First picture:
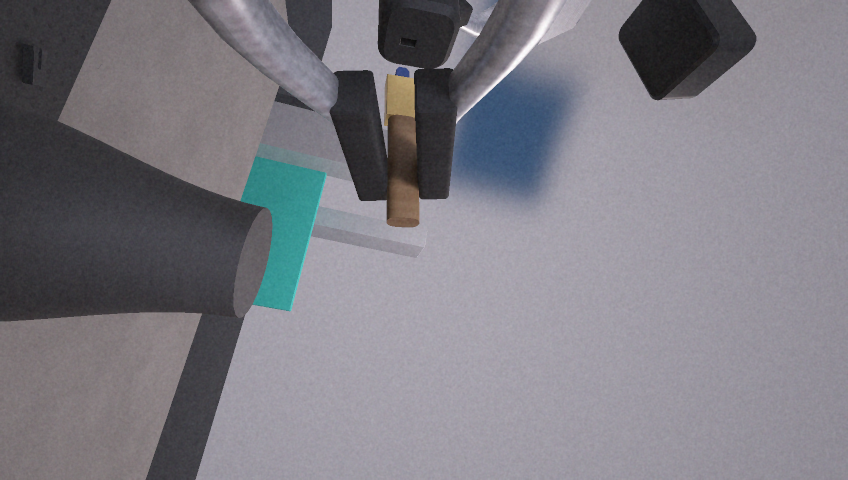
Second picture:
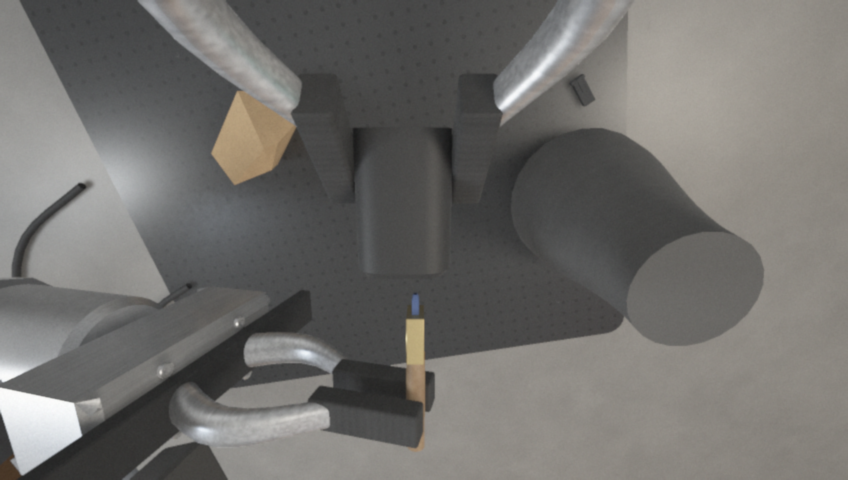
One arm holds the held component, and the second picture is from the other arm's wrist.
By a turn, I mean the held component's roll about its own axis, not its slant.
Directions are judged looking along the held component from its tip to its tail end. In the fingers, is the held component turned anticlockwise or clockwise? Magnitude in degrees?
14° anticlockwise
